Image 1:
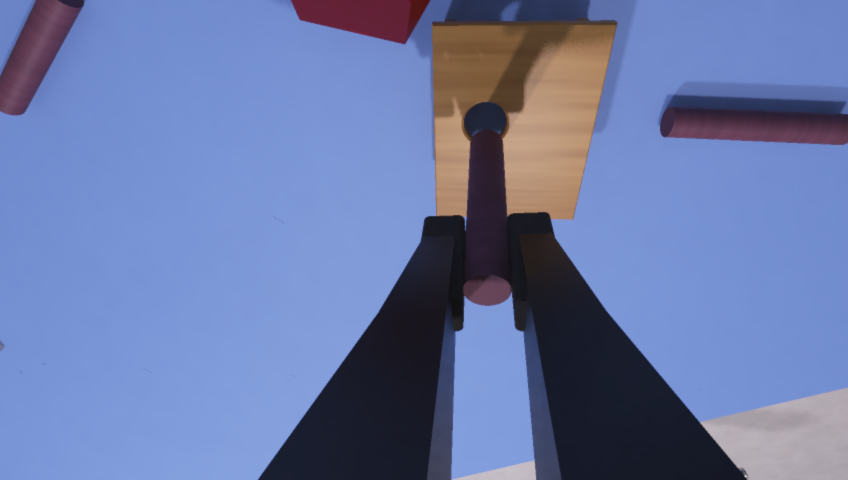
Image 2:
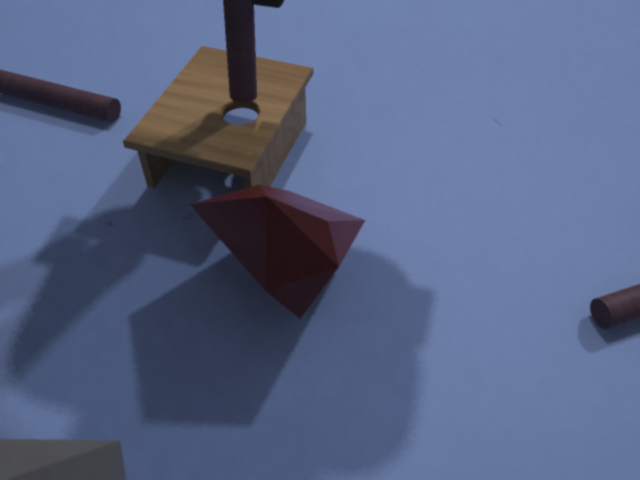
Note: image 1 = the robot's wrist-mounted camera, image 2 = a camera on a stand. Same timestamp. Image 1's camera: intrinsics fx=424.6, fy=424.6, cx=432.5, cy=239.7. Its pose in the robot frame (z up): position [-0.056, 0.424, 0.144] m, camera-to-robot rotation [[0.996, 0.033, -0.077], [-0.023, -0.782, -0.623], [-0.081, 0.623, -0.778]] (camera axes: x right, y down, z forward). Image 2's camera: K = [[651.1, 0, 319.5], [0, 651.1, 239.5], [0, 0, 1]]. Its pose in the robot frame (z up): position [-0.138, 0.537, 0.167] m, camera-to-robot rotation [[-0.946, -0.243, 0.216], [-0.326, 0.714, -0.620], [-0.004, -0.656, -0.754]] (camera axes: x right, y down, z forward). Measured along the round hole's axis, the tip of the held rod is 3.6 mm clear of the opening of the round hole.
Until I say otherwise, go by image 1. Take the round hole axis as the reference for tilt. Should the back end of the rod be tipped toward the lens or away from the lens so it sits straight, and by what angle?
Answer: Toward the lens, 5°

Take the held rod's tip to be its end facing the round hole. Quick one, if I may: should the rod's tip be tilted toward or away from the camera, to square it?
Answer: Away
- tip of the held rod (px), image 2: (243, 95)

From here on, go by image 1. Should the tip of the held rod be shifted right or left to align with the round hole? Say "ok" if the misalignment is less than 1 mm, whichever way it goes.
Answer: ok
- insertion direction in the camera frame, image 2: [0.00, 0.66, 0.75]
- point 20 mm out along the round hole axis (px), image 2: (234, 62)
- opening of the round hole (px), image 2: (240, 112)
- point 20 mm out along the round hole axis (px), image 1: (486, 155)
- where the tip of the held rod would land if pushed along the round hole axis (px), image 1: (486, 139)
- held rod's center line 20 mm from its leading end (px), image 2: (240, 42)
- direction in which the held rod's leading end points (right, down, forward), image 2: [-0.04, 0.72, 0.70]
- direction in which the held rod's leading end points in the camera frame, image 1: [0.09, -0.69, 0.72]
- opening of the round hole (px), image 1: (485, 124)
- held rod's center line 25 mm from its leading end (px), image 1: (486, 196)

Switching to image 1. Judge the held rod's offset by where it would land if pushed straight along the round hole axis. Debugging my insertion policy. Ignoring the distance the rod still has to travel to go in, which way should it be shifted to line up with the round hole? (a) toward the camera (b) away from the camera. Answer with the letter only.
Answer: a
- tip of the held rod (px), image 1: (486, 144)
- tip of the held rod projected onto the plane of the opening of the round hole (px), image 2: (244, 103)

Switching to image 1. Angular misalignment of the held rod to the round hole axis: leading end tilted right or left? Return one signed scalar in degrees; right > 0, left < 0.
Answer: 1
